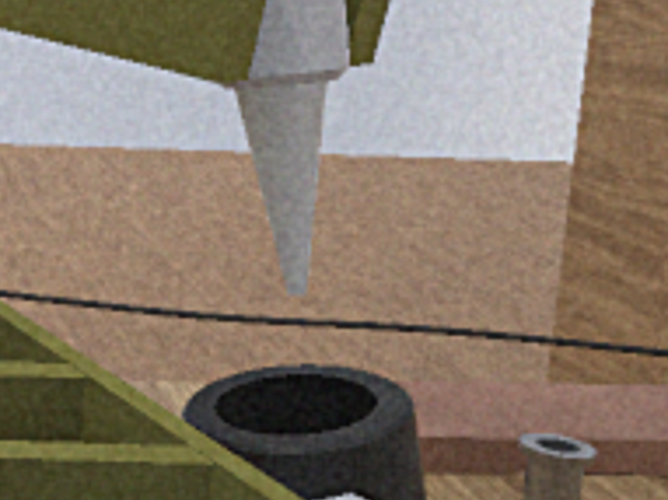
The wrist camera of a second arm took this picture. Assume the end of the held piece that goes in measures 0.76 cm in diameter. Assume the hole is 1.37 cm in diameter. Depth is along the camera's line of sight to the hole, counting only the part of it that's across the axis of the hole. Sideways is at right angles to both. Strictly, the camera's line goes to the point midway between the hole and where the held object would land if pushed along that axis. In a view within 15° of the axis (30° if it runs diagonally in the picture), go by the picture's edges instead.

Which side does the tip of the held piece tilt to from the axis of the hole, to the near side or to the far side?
Near side
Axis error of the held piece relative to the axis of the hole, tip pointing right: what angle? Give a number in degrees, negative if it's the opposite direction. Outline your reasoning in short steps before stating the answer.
Tip at [297, 294]
20 mm back along its center line: [278, 68]
If it were straight, that would be at [263, 74]
The difference has a component of 16.0 px right
At about 12.53 px/mm, that's 16.0 / 12.53 = 1.3 mm
Its rear end leans asin(1.3 / 20) = 4° that way, so its tip points left
Final answer: -4
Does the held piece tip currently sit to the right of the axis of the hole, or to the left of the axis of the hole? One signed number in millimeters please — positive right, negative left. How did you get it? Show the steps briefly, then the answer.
Tip at [297, 294], hole at [293, 403]
Gap along the axis ≈ 10.9 mm
Pushed straight in, it lands at [314, 409]
Its miss has a component of 19.9 px right
Scale that way ≈ 12.08 px/mm
Offset = 19.9 / 12.08 = 1.6 mm
Final answer: 1.6
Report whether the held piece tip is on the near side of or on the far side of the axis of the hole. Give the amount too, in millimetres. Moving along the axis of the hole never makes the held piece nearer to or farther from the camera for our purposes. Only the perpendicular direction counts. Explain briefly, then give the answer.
Tip at [297, 294], hole at [293, 403]
Gap along the axis ≈ 10.9 mm
Pushed straight in, it lands at [314, 409]
Its miss has a component of 7.5 px to the near side
Scale that way ≈ 4.54 px/mm
Offset = 7.5 / 4.54 = 1.7 mm
Final answer: Near side, 1.7 mm
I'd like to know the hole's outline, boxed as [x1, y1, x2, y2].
[214, 374, 377, 435]
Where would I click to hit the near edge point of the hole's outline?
[298, 435]
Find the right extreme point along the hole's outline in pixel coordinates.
[376, 398]
